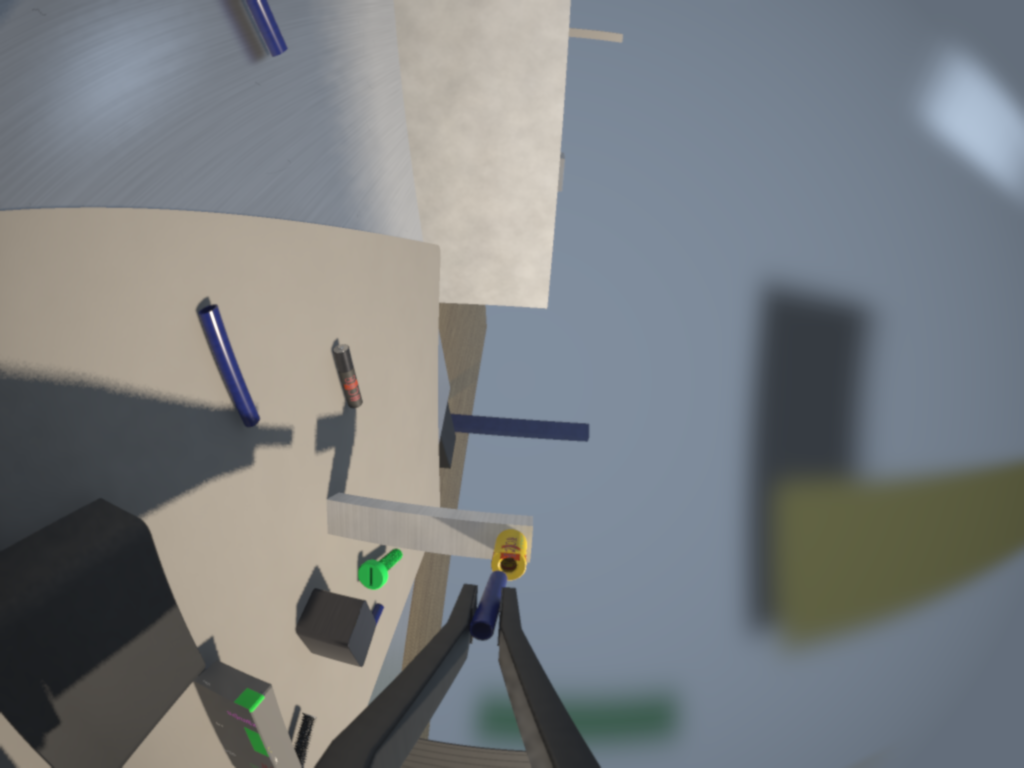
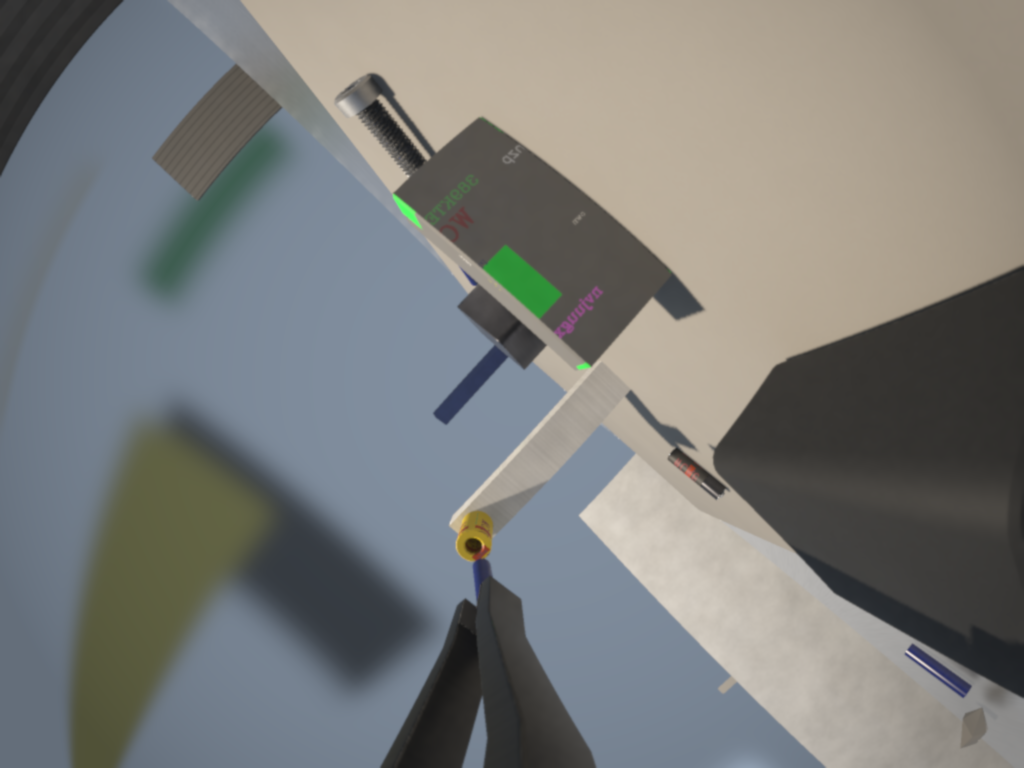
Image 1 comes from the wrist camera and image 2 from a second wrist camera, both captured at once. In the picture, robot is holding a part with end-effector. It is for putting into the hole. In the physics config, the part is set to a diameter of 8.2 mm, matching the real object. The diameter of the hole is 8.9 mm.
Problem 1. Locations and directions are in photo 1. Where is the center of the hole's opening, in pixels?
(508, 565)
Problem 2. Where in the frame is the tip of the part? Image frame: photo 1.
(498, 578)
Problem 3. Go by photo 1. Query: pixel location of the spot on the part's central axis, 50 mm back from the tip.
(482, 626)
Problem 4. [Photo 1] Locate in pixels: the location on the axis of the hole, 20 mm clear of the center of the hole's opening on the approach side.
(506, 583)
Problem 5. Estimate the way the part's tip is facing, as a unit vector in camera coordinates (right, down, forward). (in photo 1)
[0.06, 0.15, 0.99]
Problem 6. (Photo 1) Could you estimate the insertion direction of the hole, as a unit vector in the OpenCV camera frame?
[0.04, 0.01, 1.00]
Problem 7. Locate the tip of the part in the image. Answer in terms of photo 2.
(481, 566)
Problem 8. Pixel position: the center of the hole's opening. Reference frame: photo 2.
(473, 546)
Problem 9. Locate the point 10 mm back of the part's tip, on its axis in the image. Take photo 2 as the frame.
(483, 577)
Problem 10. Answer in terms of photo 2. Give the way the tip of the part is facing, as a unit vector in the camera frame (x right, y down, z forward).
[-0.15, -0.07, 0.99]
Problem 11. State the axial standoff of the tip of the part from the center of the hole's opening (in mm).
23 mm
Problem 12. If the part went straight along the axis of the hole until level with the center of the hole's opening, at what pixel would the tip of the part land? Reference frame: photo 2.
(484, 546)
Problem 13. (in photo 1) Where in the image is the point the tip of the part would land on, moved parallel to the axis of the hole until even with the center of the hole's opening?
(501, 558)
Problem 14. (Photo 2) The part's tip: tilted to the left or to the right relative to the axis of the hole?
Left
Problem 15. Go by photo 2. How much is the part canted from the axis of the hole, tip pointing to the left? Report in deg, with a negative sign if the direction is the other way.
8
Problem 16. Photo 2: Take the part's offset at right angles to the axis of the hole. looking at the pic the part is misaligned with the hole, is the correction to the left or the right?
to the left
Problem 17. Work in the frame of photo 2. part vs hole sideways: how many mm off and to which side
5 mm, right
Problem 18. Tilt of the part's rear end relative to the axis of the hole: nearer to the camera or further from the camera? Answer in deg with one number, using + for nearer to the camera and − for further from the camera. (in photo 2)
-3
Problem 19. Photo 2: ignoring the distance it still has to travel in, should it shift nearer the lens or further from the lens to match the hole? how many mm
further from the lens, 1 mm
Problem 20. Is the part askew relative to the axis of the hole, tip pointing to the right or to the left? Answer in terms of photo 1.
Right
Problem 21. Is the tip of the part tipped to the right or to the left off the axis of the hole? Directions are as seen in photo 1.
Right
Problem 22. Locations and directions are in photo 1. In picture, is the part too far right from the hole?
No
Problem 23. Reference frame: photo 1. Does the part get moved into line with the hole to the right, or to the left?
right
